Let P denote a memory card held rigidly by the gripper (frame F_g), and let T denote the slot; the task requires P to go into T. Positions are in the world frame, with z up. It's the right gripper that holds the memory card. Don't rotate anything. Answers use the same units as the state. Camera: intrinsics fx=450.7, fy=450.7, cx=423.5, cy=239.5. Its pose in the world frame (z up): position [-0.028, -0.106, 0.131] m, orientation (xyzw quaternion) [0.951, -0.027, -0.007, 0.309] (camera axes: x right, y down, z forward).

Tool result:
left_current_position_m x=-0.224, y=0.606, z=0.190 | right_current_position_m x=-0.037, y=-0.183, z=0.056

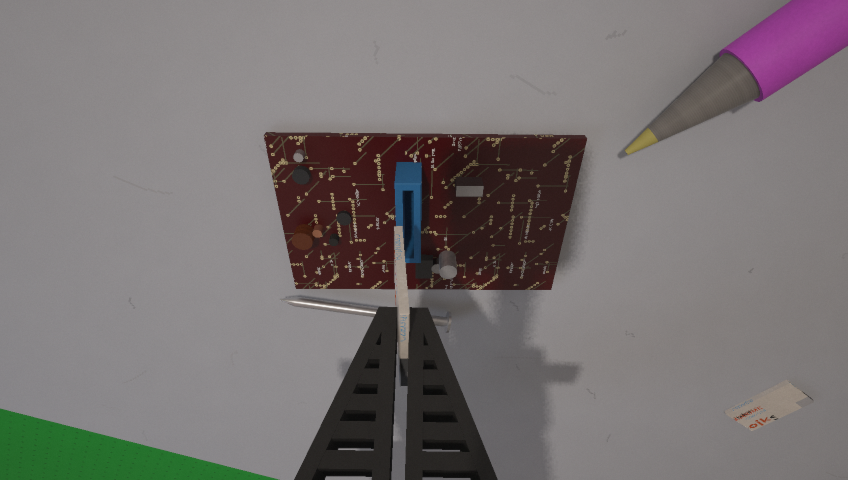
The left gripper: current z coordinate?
0.190
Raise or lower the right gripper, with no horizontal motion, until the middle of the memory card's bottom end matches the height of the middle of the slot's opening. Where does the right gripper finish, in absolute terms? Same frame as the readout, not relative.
x=-0.037, y=-0.183, z=0.039
